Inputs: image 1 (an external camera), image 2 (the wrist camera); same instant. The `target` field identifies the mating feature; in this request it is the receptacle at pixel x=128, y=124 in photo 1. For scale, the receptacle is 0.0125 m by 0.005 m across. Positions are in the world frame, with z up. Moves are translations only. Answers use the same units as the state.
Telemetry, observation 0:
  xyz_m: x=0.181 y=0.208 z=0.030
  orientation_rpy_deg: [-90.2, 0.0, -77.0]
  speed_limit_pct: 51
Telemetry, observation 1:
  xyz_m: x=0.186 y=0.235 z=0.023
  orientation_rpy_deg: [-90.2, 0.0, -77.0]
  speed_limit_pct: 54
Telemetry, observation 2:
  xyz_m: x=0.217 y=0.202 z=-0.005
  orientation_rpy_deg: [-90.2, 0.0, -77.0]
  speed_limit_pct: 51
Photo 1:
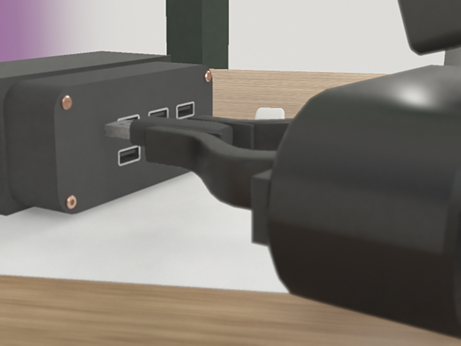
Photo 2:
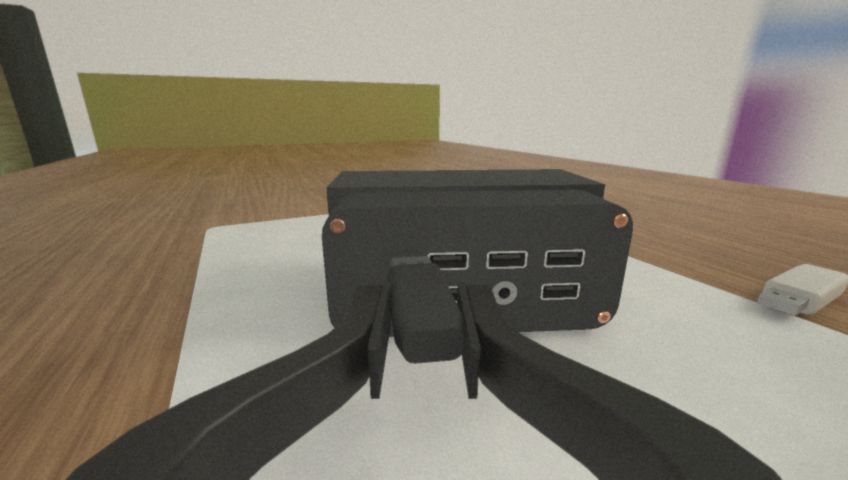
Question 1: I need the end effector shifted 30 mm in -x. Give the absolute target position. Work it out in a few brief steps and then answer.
Now at x=0.217 y=0.202 z=-0.005
Move by x=-0.030 y=0.000 z=0.000
x: 0.217 - 0.030 = 0.187
y: 0.202 + 0.000 = 0.202
z: -0.005 + 0.000 = -0.005
So: x=0.187 y=0.202 z=-0.005
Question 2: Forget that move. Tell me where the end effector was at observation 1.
x=0.186 y=0.235 z=0.023
